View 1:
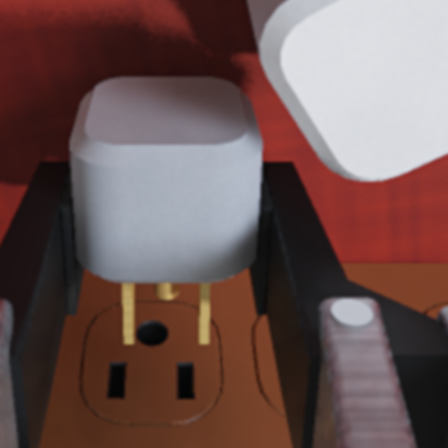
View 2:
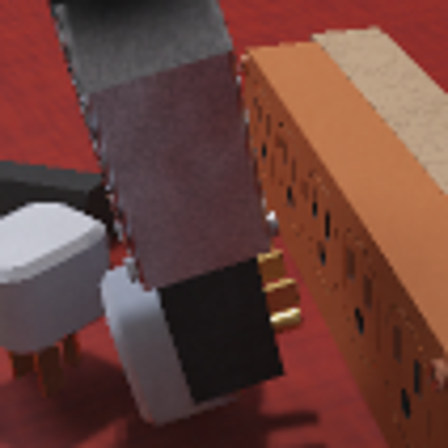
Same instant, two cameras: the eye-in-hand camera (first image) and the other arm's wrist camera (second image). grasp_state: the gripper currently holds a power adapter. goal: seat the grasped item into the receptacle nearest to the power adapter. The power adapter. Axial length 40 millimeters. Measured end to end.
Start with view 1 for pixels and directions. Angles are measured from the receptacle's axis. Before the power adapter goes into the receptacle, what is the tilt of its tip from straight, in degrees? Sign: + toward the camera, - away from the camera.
+9°

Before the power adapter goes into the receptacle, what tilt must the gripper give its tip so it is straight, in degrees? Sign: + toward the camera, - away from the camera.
-9°

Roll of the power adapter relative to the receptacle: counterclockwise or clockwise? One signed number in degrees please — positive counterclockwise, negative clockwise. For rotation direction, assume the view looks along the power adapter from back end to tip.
0

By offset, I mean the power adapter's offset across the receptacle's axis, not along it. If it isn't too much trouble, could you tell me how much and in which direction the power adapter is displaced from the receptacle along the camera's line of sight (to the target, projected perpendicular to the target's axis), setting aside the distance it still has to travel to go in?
2 mm toward the camera

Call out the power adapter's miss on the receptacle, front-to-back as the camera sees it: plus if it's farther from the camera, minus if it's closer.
-2 mm

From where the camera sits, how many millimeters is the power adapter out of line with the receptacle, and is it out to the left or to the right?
3 mm, to the right

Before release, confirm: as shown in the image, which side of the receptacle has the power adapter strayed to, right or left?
Right
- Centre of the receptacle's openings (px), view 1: (151, 357)
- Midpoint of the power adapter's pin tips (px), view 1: (166, 314)
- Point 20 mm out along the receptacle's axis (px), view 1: (151, 282)
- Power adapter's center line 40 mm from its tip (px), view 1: (166, 108)
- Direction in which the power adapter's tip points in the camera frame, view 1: [0.00, 0.92, 0.39]
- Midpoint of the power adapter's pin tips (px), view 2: (295, 295)
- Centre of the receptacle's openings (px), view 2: (359, 299)
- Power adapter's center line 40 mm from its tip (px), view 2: (122, 352)
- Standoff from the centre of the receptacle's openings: 14 mm
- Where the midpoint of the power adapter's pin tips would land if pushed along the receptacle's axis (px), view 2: (356, 285)
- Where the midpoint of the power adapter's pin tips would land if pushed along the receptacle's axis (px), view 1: (166, 365)
